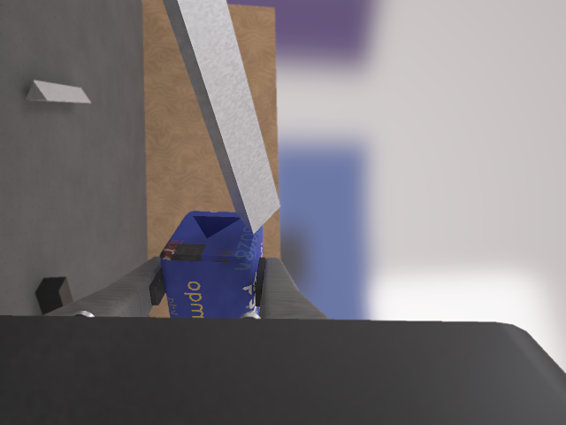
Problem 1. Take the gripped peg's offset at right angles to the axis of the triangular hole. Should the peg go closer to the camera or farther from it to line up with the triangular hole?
Farther

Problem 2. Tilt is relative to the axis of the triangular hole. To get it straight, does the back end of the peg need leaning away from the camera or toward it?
Away from the camera

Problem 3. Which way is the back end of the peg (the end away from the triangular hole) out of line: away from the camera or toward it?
Toward it

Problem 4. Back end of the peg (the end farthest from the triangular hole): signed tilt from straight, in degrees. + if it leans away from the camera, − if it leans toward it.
-5°

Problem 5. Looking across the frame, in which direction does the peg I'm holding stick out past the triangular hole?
To the right.

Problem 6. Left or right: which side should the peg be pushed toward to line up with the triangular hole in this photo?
left

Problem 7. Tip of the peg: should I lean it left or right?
Left.
